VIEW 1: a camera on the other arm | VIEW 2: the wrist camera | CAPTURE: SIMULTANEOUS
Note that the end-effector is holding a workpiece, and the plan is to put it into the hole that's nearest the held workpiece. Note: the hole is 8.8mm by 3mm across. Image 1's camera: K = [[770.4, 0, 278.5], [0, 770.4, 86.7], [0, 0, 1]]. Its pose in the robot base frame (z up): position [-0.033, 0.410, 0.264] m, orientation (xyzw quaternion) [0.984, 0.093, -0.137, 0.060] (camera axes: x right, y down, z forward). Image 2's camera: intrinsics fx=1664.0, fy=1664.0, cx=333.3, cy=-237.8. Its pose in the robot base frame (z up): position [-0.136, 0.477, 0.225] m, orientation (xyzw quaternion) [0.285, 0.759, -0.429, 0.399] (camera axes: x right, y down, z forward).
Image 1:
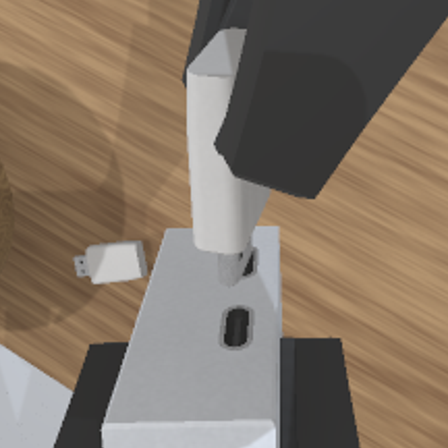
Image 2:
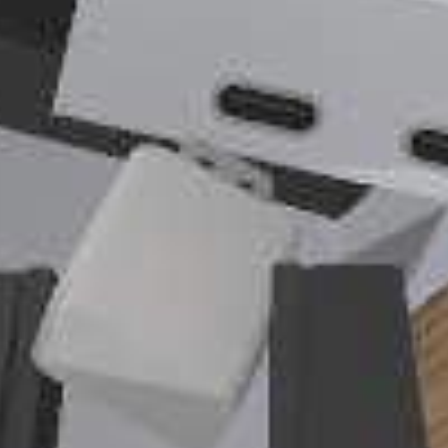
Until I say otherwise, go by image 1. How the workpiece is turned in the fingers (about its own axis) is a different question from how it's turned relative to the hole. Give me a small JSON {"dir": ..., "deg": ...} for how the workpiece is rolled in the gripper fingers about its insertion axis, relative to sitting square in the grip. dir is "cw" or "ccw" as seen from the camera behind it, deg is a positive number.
{"dir": "cw", "deg": 29}
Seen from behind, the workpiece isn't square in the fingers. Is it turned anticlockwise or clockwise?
clockwise
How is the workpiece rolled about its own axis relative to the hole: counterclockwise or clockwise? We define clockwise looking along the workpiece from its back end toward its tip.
clockwise
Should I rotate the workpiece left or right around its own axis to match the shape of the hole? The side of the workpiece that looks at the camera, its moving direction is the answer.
right
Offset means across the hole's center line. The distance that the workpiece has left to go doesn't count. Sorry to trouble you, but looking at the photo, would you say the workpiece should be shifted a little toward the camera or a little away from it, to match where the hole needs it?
away
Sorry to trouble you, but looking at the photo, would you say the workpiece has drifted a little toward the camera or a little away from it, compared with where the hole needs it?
toward
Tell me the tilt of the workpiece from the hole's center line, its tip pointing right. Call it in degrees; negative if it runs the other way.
-1
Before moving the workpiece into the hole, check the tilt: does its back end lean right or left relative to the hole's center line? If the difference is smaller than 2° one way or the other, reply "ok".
ok
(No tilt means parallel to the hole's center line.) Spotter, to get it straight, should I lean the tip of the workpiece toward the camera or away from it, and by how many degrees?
Toward the camera, 9°
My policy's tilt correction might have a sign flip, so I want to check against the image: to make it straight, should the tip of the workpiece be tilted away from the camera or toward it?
The tip should be tilted toward the camera.
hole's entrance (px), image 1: [236, 326]
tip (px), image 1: [236, 266]
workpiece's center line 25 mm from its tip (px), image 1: [229, 82]
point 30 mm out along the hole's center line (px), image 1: [224, 108]
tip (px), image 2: [228, 166]
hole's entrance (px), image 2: [267, 108]
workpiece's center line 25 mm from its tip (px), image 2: [148, 346]
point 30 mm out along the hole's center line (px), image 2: [252, 307]
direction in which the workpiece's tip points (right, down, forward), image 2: [0.15, -0.25, 0.96]
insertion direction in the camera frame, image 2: [-0.01, -0.26, 0.97]
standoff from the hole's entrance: 10.4 mm
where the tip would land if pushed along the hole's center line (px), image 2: [234, 107]
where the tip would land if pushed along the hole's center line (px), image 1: [240, 339]
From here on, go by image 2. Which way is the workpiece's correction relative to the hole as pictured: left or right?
Right
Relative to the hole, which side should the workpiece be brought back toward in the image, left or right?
Right
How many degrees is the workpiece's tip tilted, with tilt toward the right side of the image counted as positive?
9°
